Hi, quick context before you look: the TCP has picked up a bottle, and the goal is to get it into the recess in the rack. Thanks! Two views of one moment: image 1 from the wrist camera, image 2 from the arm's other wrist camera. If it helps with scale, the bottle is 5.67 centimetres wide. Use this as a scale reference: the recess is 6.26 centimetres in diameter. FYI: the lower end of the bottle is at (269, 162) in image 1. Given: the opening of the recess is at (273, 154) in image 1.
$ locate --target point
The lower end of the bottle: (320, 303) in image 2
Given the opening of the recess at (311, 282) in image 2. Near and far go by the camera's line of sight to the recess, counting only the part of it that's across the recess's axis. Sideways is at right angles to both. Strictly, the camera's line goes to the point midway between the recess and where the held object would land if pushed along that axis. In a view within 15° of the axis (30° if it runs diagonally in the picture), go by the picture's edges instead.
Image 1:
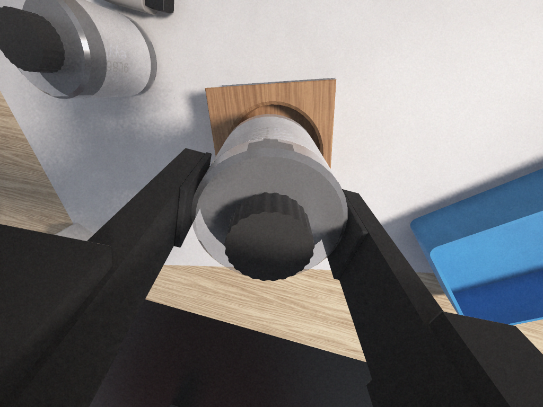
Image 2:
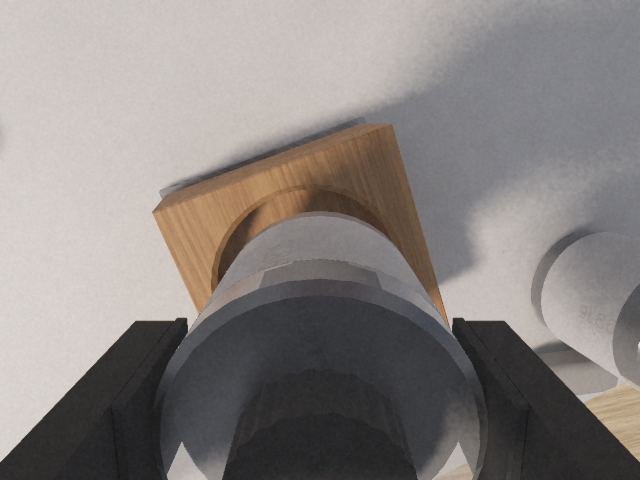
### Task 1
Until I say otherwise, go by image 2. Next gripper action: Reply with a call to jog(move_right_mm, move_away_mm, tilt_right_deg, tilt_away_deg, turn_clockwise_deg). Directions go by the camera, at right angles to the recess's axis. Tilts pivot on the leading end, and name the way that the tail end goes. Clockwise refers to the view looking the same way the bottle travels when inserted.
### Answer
jog(0.8, 0.3, 9, 6, 0)
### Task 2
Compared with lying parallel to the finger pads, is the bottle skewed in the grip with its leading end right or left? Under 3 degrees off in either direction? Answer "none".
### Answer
none
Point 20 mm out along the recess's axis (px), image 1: (267, 162)
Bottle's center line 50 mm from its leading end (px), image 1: (269, 204)
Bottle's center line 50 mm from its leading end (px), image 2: (320, 393)
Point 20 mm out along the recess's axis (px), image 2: (323, 303)
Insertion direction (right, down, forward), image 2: [-0.19, -0.24, 0.95]
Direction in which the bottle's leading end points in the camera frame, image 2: [0.00, -0.23, 0.97]
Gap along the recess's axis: 19.5 mm
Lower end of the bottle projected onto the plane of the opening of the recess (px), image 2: (309, 282)
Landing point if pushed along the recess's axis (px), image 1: (274, 154)
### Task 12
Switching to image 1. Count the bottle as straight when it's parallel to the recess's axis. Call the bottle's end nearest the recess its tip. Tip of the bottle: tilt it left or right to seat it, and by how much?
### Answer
Right by 10°
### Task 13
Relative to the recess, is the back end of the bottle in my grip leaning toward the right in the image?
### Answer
Yes
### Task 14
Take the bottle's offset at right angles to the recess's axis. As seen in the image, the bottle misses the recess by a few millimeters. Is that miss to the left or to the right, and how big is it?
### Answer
To the right, 0.9 mm
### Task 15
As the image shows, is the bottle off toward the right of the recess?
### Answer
Yes
